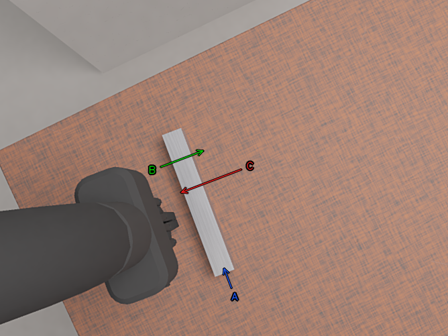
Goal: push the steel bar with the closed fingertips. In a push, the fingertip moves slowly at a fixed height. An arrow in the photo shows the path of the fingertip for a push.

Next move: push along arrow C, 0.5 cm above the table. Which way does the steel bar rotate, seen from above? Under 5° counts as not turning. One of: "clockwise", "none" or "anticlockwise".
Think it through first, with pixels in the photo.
The push goes from [241, 169] to [181, 192].
In the photo, it goes mostly left.
The center of mass is at [199, 201].
The push's line passes above the center of mass.
Pushing left, above the center of mass, turns it counterclockwise.
Answer: anticlockwise
